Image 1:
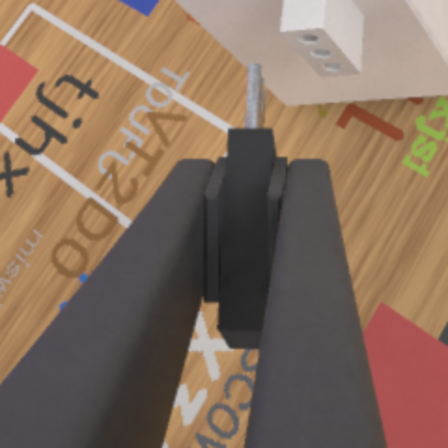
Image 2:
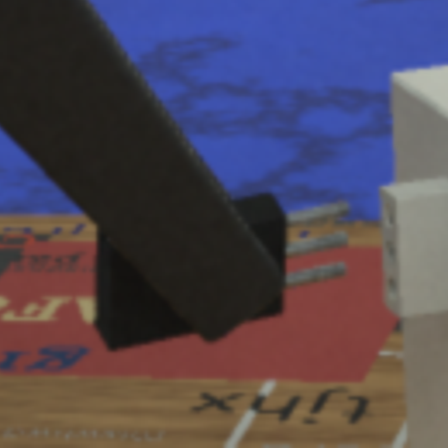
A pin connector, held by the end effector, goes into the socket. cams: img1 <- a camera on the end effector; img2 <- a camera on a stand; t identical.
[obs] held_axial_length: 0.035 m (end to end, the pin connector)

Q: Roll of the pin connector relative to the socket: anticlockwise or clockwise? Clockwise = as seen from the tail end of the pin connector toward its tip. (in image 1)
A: clockwise
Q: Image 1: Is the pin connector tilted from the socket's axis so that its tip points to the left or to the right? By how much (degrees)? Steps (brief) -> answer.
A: Tip at (256, 78)
30 mm back along its center line: (248, 297)
If it were straight, that would be at (232, 296)
The difference has a component of 15.7 px to the right
At about 7.65 px/mm, that's 15.7 / 7.65 = 2.1 mm
Its tail end leans asin(2.1 / 30) = 4° that way, so its tip points to the left
Answer: left, 4°
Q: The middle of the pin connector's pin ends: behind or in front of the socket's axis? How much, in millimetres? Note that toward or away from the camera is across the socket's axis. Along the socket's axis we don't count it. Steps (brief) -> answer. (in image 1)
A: Image 1: tip at (256, 78), socket at (321, 53)
Image 2: tip at (345, 238), socket at (390, 252)
Let g be the gap along the axis, d the offset away from image 1's camera, and s the offset to the right in image 1
s ≈ -9.0 mm
In image 1 it looks 4.3 mm out along the axis: 0.92 g + 0.39 d + 0.01 s = 4.3
In image 2 it looks -2.7 mm across the axis (down is positive): 0.74 d + 0.67 s = -2.7
Solving: g = 2.9 mm, d = 4.5 mm
Answer: behind, 4.5 mm
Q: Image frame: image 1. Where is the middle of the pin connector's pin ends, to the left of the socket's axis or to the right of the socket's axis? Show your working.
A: Tip at (256, 78), socket at (321, 53)
Gap along the axis ≈ 2.8 mm
Pushed straight in, it lands at (259, 60)
Its miss has a component of 61.7 px to the left
Scale that way ≈ 6.82 px/mm
Offset = 61.7 / 6.82 = 9.0 mm
Answer: left
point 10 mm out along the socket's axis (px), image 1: (316, 120)
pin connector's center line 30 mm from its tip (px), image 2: (138, 282)
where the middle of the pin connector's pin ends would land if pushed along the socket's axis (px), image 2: (365, 235)
